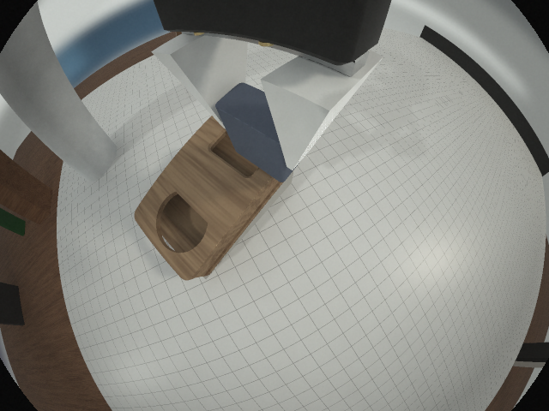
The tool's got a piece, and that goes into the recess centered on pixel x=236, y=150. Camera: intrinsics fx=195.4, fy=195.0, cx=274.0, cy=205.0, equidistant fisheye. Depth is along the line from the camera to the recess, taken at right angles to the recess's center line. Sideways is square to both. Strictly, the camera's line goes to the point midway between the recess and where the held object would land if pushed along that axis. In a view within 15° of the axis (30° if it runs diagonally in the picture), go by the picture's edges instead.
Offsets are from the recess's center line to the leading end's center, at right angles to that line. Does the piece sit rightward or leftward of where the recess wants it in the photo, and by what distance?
Rightward, 20.1 mm
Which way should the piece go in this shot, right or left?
It should go left.
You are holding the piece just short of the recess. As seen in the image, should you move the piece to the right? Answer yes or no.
No
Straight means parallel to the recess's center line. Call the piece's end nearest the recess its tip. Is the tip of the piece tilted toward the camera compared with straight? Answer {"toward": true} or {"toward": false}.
{"toward": false}
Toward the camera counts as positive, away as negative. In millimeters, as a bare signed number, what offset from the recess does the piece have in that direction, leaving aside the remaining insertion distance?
18.3
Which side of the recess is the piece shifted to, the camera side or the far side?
The camera side, 18.3 mm.
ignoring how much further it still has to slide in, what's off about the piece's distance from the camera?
it's too close
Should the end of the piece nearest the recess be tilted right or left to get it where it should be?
right
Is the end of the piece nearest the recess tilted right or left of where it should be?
left
